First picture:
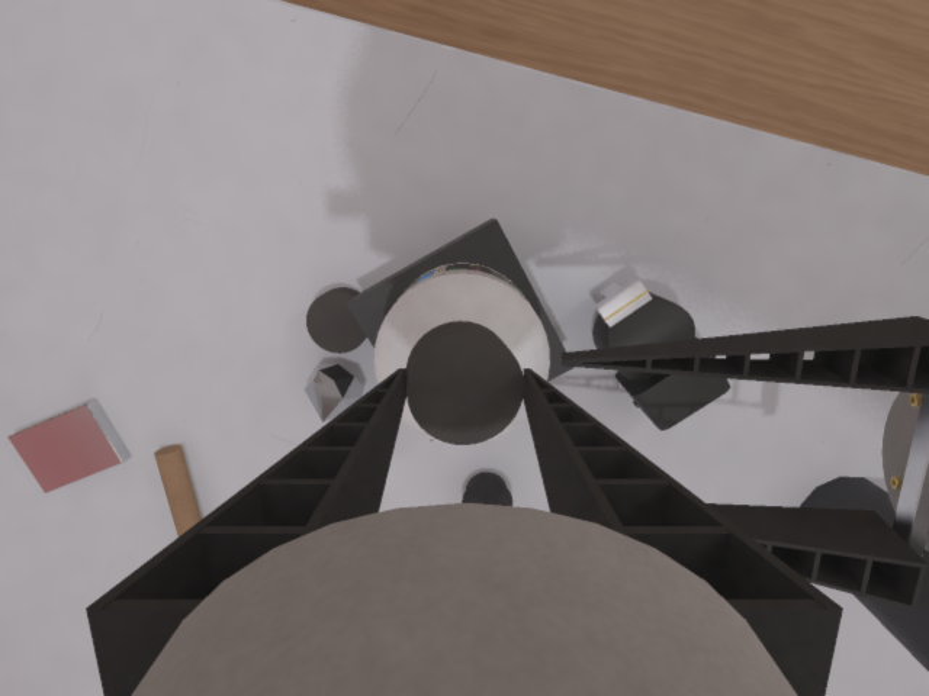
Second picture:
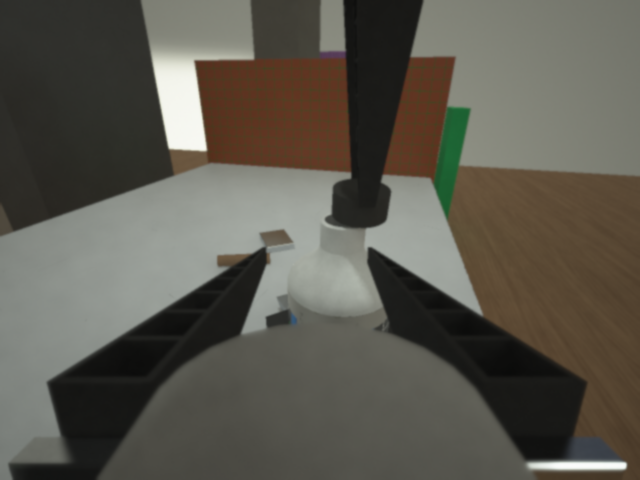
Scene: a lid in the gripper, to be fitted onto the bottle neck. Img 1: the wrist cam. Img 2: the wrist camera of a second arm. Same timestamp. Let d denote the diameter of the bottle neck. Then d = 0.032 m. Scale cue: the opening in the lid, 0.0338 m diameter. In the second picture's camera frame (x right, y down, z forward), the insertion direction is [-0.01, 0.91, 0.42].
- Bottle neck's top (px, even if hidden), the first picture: [461, 398]
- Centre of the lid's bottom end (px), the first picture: [459, 373]
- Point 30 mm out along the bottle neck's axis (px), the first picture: [460, 430]
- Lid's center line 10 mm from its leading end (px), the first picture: [462, 381]
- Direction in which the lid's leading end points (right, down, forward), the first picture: [-0.12, -0.24, 0.96]
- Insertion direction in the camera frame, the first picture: [0.00, -0.25, 0.97]
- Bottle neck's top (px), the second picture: [343, 219]
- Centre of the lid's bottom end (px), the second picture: [359, 214]
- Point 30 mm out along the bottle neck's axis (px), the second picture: [345, 177]
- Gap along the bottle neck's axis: 4 mm
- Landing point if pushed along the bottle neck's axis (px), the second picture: [358, 219]
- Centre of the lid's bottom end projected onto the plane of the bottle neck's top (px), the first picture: [459, 370]

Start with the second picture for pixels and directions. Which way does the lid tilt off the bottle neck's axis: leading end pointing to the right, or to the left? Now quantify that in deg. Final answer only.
1° left

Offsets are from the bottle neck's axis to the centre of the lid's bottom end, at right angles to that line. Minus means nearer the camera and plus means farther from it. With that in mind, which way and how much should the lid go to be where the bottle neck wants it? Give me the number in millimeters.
-2 mm

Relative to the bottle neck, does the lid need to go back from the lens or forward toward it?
Forward toward the lens, 2 mm.

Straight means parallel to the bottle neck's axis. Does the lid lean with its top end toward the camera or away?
toward

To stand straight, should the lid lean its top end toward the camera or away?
away

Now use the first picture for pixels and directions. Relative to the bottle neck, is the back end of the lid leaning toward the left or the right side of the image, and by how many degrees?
Toward the right side, 7 degrees

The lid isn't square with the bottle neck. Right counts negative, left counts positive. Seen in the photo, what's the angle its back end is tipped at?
-7°
